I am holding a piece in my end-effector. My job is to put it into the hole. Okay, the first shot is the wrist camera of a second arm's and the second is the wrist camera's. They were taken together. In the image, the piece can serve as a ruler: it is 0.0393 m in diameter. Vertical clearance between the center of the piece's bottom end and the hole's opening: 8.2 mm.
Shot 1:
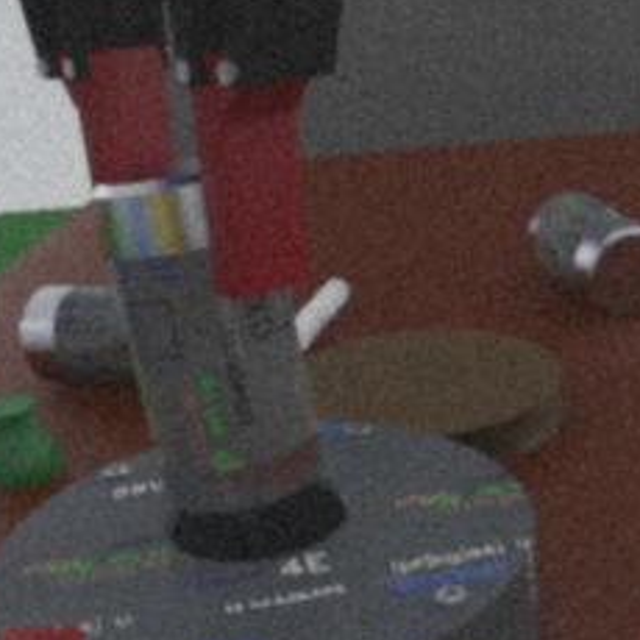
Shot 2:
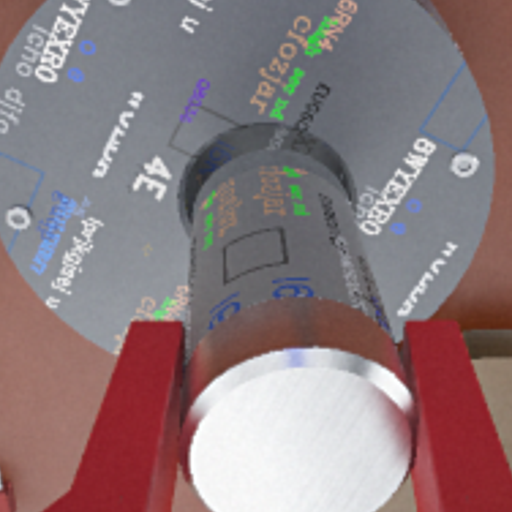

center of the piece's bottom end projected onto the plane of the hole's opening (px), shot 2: [272, 201]
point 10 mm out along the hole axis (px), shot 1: [253, 478]
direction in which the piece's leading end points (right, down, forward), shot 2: [-0.09, -0.39, 0.91]

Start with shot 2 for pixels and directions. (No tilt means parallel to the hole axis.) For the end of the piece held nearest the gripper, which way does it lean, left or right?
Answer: right
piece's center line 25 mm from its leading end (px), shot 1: [226, 389]
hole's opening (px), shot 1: [258, 514]
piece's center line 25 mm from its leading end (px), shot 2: [278, 272]

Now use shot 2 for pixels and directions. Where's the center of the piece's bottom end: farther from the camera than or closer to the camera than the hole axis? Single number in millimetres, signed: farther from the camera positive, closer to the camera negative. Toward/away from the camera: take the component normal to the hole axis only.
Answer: -1.0

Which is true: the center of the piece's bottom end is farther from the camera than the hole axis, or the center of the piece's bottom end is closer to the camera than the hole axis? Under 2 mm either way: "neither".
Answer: neither
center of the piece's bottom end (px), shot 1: [248, 484]
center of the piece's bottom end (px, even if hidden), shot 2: [271, 218]
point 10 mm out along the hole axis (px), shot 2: [265, 224]
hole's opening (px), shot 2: [267, 204]
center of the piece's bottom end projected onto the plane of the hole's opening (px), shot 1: [252, 513]

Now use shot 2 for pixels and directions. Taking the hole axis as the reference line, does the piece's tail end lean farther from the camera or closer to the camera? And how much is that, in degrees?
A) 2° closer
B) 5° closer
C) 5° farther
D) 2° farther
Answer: A
